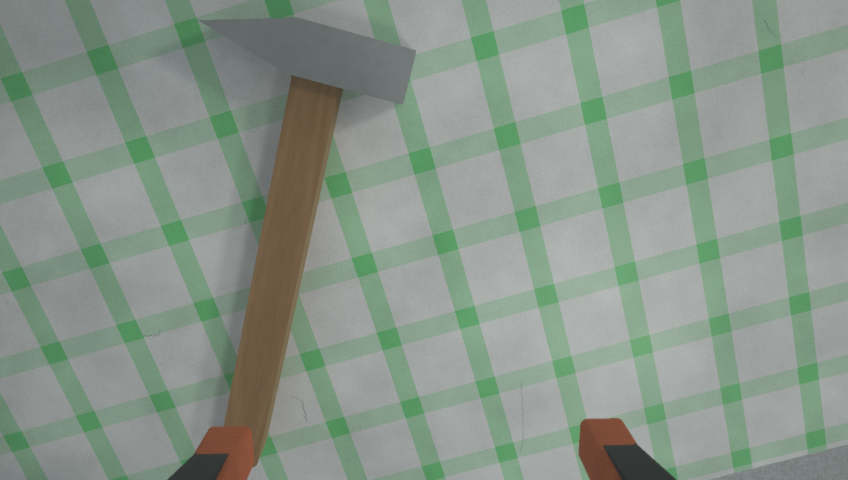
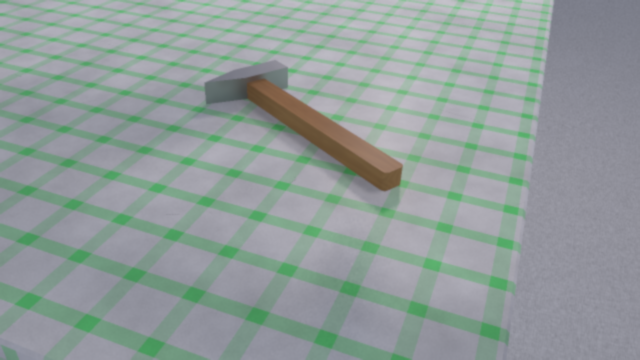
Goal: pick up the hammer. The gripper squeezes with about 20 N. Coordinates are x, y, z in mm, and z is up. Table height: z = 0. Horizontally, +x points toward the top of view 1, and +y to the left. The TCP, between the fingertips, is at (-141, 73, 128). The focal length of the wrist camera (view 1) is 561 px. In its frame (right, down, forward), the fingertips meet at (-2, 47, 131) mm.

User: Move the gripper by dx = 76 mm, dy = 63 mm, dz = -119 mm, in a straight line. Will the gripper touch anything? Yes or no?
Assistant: Yes

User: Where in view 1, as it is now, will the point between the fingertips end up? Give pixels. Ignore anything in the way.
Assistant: (257, 97)

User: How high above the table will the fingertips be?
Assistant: 10 mm
